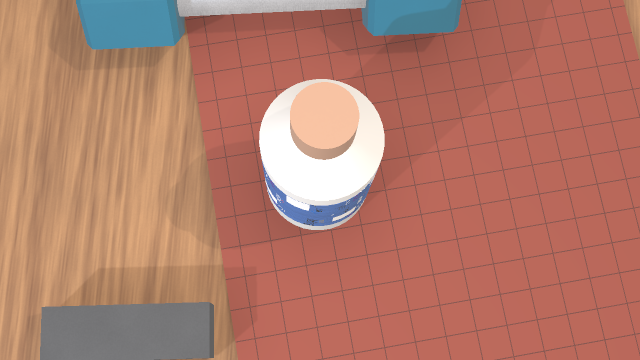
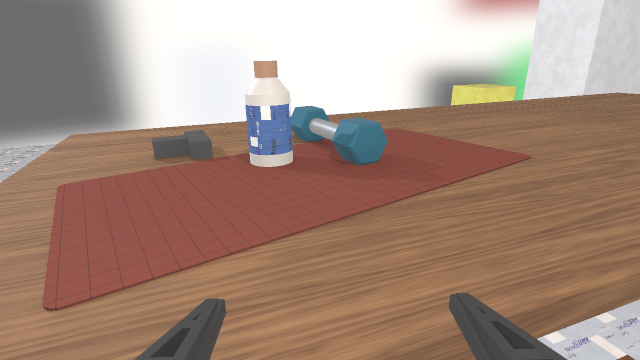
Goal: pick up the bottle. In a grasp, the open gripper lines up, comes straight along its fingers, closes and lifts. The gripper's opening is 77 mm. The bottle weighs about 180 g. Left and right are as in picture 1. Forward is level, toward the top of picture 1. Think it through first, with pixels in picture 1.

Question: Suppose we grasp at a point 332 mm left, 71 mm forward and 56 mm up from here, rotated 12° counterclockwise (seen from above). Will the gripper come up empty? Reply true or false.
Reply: Open fingertips: [331, 223] and [366, 51]
Their height above the table: 103 mm
Way in: clear.
The fingers overlap it by 6 mm from their tips.
They meet a corner or a slope.
That's too steep for friction to hold.
Answer: true
